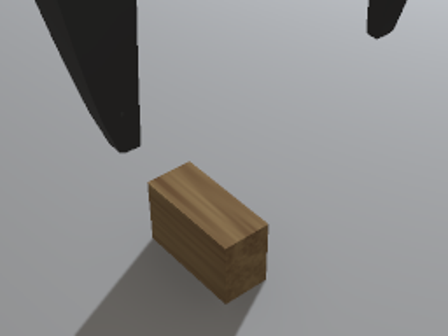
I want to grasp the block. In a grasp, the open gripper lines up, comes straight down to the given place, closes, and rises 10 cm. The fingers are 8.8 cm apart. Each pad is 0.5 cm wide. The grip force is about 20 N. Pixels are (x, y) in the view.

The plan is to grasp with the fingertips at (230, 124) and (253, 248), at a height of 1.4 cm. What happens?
A finger hits the block on the way in.
